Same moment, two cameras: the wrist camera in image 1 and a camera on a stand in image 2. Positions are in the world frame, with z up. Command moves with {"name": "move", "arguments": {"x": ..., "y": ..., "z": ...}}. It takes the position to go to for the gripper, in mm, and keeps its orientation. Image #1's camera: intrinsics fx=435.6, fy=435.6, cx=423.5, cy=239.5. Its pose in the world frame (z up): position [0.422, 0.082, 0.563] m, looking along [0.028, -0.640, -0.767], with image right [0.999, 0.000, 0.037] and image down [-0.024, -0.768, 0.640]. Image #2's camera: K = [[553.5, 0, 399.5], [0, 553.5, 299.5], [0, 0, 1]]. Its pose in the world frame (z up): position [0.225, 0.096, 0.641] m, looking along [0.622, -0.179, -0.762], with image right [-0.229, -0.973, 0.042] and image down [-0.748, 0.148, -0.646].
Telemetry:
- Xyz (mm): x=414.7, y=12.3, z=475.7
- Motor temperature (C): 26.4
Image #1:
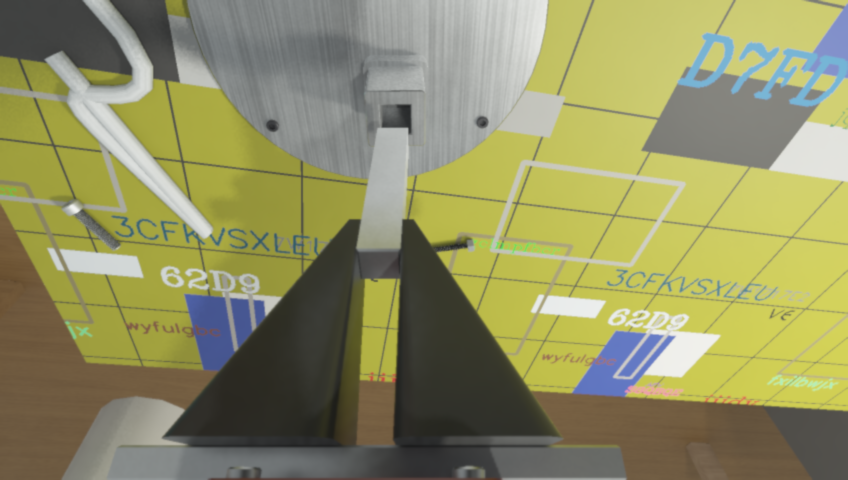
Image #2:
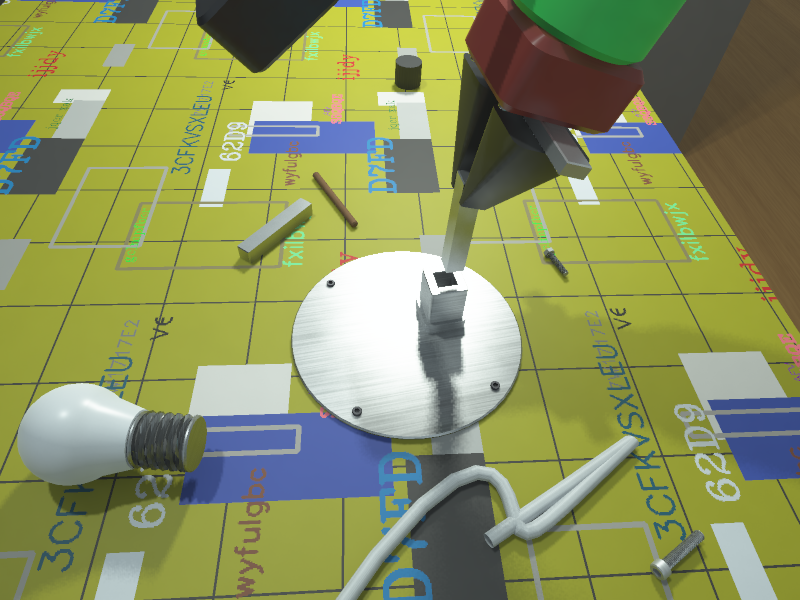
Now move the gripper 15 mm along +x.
{"name": "move", "arguments": {"x": 429.7, "y": 12.3, "z": 475.7}}

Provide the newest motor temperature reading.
26.4 C

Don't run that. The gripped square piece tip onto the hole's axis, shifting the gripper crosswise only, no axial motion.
{"name": "move", "arguments": {"x": 415.4, "y": 14.9, "z": 475.7}}
